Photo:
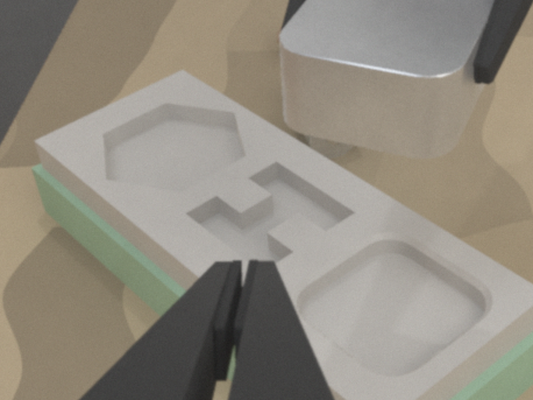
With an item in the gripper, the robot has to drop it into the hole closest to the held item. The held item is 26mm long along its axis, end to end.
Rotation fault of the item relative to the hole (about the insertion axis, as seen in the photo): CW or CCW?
CCW
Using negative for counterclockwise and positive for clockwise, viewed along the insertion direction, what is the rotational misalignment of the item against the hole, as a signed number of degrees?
-26°
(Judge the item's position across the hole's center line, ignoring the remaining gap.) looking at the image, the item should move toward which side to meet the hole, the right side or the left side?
the right side
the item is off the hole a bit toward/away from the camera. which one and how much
away, 2.3 mm
